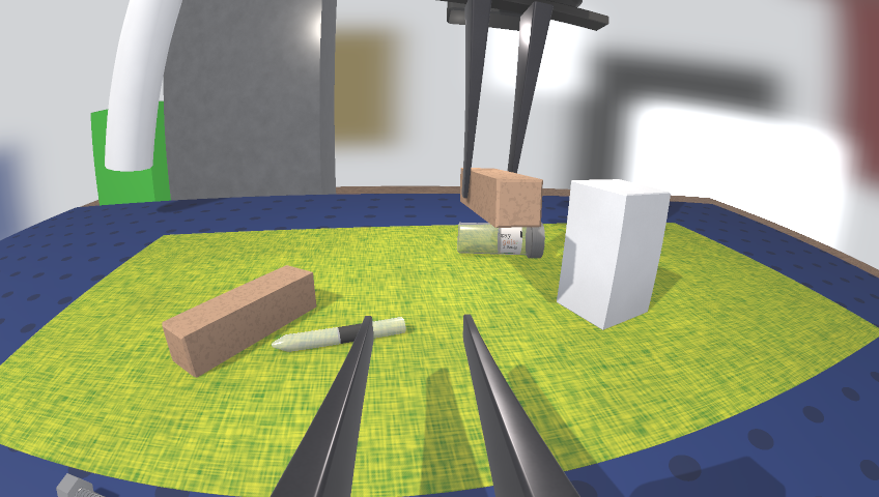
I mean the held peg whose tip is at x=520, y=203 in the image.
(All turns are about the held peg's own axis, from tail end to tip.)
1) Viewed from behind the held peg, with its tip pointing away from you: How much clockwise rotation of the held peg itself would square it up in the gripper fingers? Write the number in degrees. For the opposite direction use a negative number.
-6
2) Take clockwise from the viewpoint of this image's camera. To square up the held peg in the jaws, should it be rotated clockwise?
Yes
